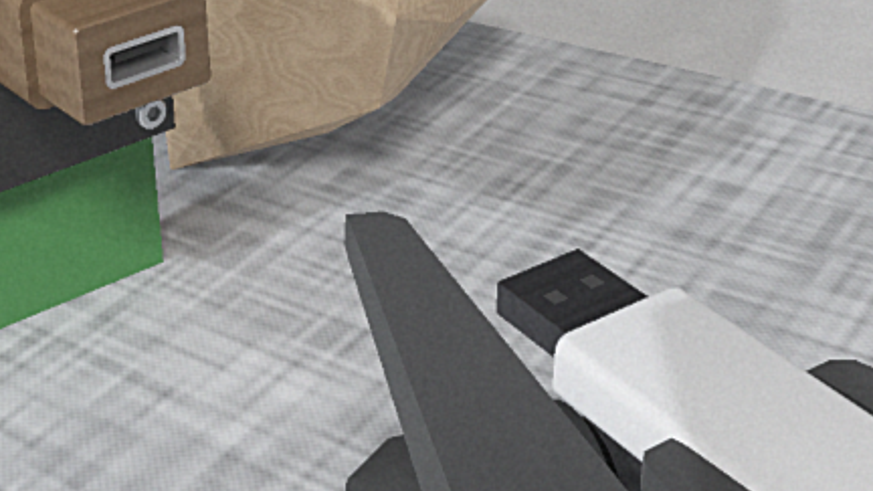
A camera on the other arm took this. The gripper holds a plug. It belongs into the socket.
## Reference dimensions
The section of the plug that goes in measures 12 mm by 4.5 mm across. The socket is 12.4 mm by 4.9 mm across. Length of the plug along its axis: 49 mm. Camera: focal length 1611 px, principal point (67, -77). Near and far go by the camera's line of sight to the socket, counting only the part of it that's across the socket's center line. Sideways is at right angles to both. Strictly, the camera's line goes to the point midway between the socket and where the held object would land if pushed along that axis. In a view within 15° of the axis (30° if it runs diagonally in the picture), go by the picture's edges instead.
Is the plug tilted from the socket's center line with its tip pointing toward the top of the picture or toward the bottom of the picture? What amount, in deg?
up, 5°
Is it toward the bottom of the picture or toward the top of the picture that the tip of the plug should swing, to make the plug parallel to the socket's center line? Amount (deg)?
down, 5°
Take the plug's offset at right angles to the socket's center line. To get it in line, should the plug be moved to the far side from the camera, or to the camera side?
To the camera side, 4 mm.
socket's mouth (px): (145, 56)
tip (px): (536, 279)
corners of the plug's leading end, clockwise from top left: (496, 280), (577, 246), (575, 279), (494, 313)
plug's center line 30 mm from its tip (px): (751, 436)
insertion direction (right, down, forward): [-0.50, -0.25, 0.83]
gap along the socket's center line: 76 mm
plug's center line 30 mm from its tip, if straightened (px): (764, 412)
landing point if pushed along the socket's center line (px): (166, 64)
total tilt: 5°
